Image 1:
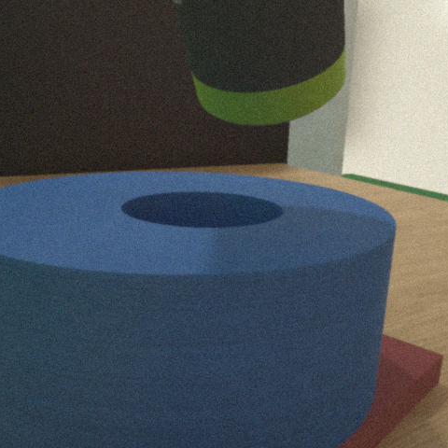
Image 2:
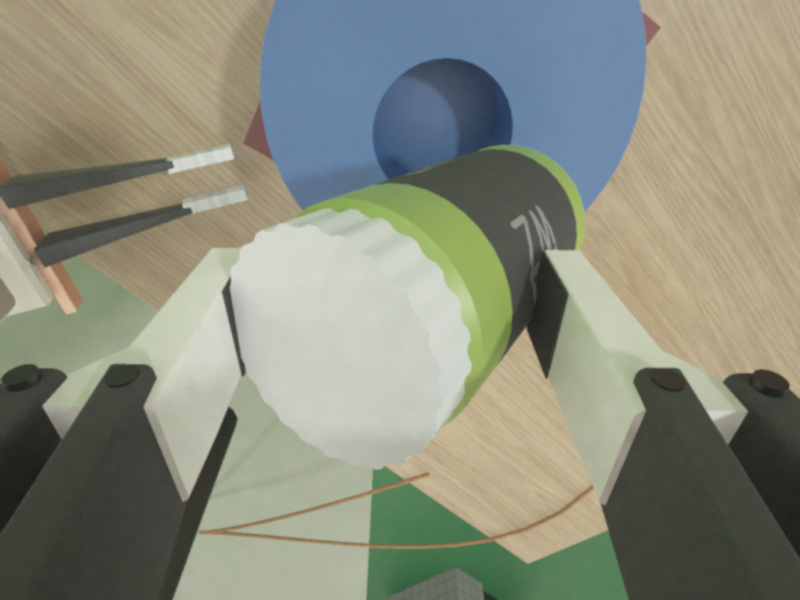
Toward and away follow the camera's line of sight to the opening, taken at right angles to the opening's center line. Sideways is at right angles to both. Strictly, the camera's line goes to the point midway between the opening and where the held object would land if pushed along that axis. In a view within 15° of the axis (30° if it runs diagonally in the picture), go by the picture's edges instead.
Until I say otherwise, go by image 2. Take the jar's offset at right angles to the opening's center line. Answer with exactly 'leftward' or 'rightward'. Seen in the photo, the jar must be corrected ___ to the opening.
leftward
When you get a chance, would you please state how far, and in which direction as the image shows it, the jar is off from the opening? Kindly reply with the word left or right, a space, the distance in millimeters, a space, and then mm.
right 10.0 mm
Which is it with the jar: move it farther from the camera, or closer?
Move it closer to the camera, 27.0 mm.
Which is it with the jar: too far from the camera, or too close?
Too far from the camera, 27.0 mm.
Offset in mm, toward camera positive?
-27.0 mm
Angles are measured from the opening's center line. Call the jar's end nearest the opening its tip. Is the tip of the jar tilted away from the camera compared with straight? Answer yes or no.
yes
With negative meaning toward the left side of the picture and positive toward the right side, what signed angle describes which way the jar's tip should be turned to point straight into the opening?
-25°
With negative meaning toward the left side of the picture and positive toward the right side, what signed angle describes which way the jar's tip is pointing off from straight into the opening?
+25°
